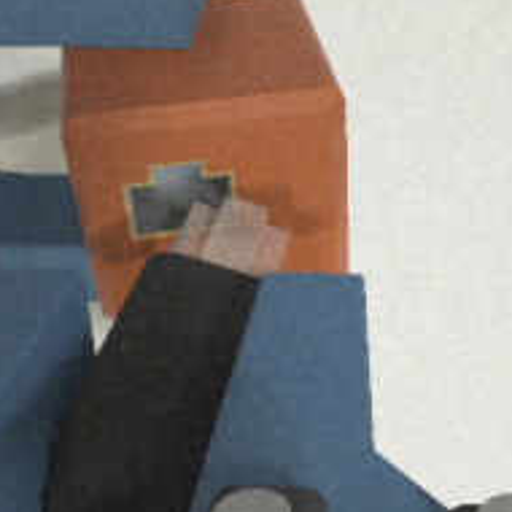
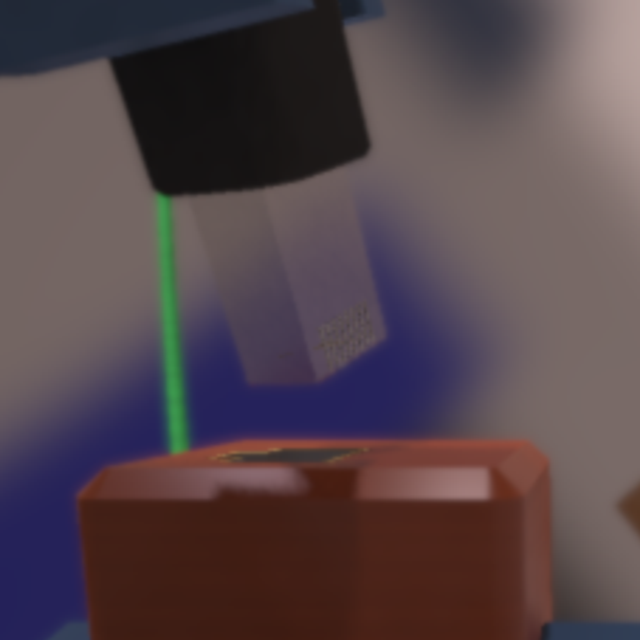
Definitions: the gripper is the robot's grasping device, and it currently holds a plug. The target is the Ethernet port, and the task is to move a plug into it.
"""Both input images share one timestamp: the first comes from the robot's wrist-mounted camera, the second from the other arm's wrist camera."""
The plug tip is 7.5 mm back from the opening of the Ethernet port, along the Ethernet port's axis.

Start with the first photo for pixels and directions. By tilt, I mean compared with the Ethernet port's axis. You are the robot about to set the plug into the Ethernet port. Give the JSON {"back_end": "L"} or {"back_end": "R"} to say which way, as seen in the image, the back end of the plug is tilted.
{"back_end": "L"}
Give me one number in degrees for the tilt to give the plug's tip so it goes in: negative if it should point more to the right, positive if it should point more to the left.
+18°
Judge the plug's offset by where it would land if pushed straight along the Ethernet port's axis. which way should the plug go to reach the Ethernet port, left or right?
left
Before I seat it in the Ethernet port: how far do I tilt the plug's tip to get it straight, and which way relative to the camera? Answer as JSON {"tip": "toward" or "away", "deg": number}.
{"tip": "toward", "deg": 9}
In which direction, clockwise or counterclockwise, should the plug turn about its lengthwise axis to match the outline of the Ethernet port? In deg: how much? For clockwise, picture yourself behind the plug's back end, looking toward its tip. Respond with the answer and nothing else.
18° counterclockwise
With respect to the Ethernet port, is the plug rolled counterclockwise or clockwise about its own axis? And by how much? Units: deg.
18° clockwise
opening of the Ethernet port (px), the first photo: (182, 205)
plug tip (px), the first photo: (236, 239)
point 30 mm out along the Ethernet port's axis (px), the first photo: (209, 380)
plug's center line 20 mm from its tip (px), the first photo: (196, 340)
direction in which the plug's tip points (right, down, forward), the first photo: [0.05, -0.51, 0.86]
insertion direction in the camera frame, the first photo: [-0.26, -0.61, 0.75]
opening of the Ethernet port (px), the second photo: (300, 455)
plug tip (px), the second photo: (321, 361)
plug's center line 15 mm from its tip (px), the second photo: (268, 175)
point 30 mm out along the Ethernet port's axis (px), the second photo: (276, 54)
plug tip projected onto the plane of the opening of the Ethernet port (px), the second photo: (325, 449)
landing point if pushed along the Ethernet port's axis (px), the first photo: (228, 202)
